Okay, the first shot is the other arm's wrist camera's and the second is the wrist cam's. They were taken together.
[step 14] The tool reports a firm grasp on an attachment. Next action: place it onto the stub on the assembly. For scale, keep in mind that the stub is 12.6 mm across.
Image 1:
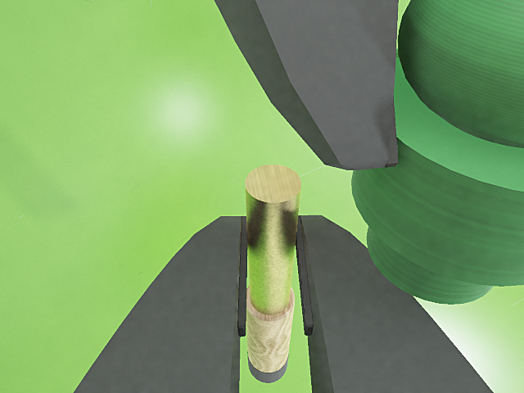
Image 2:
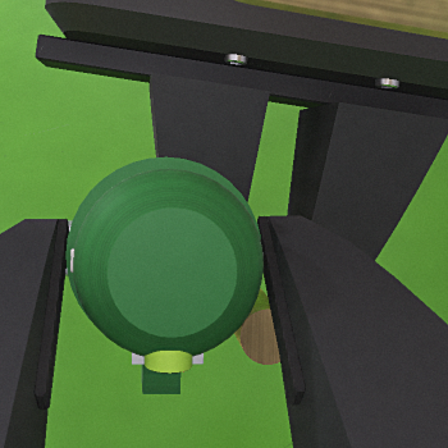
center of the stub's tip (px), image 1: [273, 182]
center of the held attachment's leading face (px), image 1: [429, 248]
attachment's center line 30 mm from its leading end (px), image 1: [500, 108]
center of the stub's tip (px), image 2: [268, 337]
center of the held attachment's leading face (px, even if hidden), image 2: [155, 234]
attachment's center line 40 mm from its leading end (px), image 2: [168, 264]
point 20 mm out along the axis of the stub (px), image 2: [291, 368]
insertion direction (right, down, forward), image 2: [-0.02, -0.03, 1.00]
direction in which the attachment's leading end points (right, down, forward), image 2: [-0.05, -0.02, 1.00]
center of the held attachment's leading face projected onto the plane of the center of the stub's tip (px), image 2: [155, 234]
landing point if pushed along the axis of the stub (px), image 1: [428, 250]
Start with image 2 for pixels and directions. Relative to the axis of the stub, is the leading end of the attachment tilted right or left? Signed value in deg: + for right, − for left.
-1
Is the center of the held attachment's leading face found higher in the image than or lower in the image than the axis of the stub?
higher
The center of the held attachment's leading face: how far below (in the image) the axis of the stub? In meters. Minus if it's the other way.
-0.0233
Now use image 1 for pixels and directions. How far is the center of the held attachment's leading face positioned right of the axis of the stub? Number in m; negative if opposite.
0.0332
